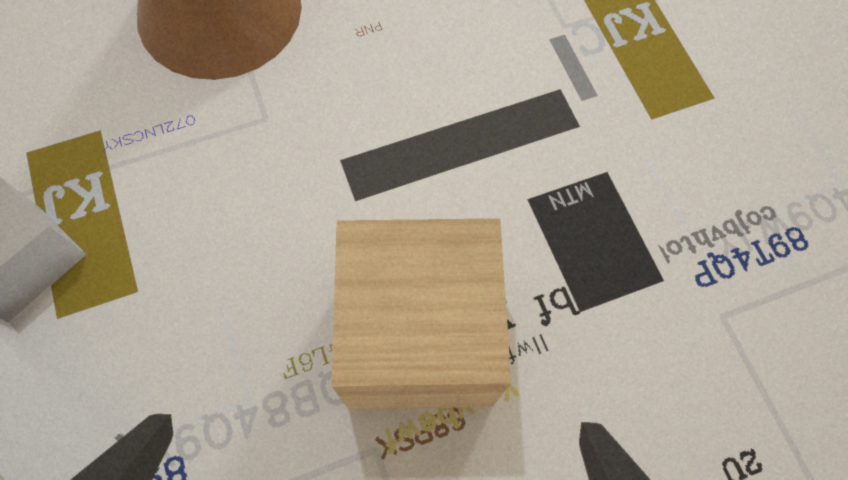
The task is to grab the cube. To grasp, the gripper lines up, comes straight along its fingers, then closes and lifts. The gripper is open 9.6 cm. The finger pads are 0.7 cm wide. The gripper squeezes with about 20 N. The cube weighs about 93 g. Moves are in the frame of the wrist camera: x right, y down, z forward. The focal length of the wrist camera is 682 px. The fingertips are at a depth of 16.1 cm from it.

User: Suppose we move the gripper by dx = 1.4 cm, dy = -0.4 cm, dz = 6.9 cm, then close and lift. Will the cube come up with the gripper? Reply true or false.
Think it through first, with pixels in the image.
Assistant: Open fingertips: (291, 357) and (575, 363)
Their height above the table: 3.0 cm
Way in: clear.
The fingers overlap it by 2.4 cm from their tips.
Width at the pads: 5.4 cm
Once gripped, the pads press on it head-on.
Weight: about 93 g
Center of mass: (419, 319)
The pads can hold that.
Answer: true
